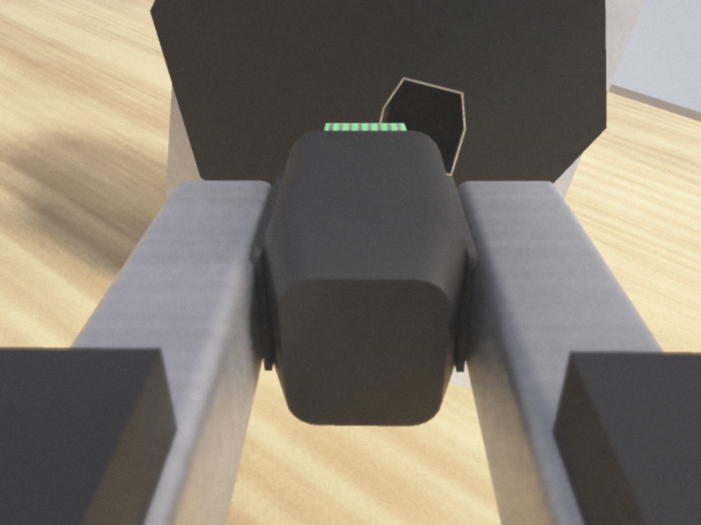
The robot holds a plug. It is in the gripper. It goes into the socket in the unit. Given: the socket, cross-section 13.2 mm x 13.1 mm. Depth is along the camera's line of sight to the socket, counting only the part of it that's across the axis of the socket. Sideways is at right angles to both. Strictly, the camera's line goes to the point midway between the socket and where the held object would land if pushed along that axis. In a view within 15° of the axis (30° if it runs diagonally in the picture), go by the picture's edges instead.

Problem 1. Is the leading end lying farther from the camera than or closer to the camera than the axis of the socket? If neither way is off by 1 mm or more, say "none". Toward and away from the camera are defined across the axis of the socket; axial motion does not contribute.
none
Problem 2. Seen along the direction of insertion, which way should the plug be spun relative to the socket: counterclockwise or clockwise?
It should be spun clockwise.
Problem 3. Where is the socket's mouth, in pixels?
[422, 126]
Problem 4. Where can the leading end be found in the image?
[364, 173]
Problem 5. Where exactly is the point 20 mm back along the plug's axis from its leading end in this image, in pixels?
[364, 256]
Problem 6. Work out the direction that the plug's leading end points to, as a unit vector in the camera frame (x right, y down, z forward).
[0.02, -0.51, 0.86]
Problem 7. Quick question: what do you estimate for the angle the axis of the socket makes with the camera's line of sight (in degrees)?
16
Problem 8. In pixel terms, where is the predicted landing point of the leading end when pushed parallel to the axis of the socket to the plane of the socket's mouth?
[398, 114]
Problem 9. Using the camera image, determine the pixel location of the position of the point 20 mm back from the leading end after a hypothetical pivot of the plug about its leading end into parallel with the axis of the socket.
[325, 245]
